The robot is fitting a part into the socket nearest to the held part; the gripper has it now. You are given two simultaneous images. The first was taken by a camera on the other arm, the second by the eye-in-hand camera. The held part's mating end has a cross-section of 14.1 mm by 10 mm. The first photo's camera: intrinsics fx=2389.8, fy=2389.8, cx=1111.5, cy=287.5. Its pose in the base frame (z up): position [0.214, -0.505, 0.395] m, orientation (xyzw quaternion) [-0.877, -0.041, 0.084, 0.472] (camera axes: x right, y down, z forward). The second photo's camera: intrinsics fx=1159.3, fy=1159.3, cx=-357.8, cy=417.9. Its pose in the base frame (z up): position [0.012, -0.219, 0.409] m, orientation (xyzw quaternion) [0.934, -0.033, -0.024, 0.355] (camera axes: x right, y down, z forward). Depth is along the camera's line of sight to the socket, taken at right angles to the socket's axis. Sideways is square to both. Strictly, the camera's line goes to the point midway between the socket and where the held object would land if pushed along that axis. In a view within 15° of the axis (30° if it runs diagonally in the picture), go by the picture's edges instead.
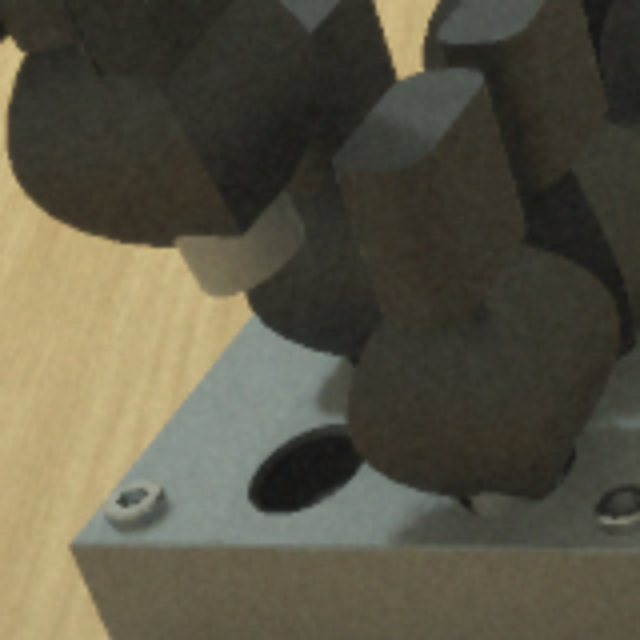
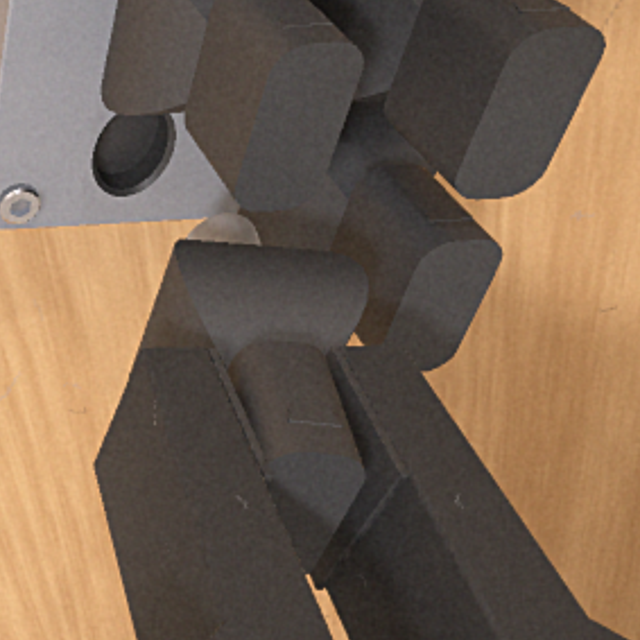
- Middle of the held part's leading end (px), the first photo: (255,260)
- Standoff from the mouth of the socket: 28 mm
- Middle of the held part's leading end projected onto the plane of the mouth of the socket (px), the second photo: (153,154)
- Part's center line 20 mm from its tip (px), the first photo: (161,96)
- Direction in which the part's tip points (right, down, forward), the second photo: [0.19, -0.68, 0.71]

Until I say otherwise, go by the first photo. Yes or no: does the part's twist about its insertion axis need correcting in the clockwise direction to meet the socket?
No

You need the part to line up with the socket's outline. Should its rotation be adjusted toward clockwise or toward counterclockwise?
It should be adjusted toward counterclockwise.
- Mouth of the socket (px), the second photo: (133,150)
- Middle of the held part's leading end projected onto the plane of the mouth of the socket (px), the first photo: (331,472)
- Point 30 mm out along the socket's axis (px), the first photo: (224,238)
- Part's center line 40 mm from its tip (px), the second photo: (271,459)
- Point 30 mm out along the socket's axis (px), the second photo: (198,259)

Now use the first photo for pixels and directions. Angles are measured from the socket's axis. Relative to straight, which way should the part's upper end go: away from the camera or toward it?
Its upper end should go toward the camera.

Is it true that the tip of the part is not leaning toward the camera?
No

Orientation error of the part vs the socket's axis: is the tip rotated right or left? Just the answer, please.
Right

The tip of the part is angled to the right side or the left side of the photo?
It is angled to the right side.
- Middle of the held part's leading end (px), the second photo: (215,254)
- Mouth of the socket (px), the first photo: (308,468)

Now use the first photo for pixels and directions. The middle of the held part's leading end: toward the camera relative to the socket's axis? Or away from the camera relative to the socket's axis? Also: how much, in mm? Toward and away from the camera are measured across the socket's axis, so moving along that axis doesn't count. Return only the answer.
Toward, 2 mm

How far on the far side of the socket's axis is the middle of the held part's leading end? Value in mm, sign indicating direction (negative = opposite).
-2

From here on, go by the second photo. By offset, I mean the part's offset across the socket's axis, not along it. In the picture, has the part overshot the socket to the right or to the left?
It has overshot to the right.

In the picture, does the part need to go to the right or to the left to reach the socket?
It needs to go to the left.

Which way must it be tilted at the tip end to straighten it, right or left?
left
